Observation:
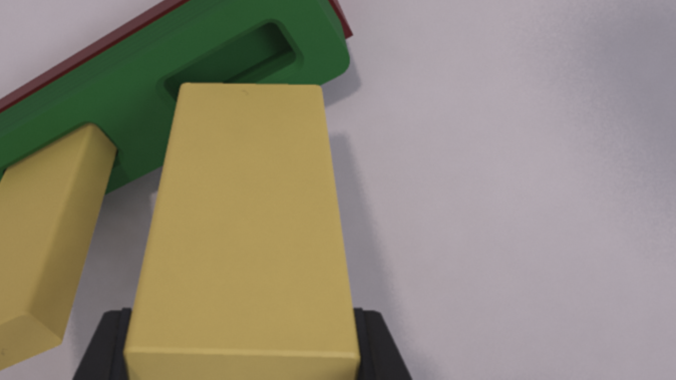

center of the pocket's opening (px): [228, 74]
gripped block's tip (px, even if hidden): [250, 104]
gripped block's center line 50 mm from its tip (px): [245, 247]
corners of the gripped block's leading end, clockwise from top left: [182, 83], [320, 85], [317, 124], [184, 122]
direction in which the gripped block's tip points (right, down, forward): [0.03, -0.56, 0.83]
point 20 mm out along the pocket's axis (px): [226, 115]
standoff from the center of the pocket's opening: 15.5 mm
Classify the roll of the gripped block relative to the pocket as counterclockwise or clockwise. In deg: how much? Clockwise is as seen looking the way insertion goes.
clockwise, 32 degrees
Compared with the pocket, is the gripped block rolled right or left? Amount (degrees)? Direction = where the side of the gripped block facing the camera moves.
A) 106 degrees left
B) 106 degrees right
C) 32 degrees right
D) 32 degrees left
C
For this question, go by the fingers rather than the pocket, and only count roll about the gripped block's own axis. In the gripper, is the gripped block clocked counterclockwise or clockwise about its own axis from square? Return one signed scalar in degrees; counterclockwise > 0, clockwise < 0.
0
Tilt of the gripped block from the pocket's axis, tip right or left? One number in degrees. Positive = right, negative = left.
+1
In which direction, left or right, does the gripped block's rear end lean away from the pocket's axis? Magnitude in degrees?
left, 1 degree
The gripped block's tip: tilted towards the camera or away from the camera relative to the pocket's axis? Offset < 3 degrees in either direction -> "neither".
neither
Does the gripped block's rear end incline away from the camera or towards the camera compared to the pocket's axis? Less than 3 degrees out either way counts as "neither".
neither
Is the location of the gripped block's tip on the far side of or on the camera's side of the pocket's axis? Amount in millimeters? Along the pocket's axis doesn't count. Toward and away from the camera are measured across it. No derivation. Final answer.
camera's side, 0.6 mm
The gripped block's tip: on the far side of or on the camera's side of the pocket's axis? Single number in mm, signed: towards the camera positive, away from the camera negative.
+0.6
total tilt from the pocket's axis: 1 degree
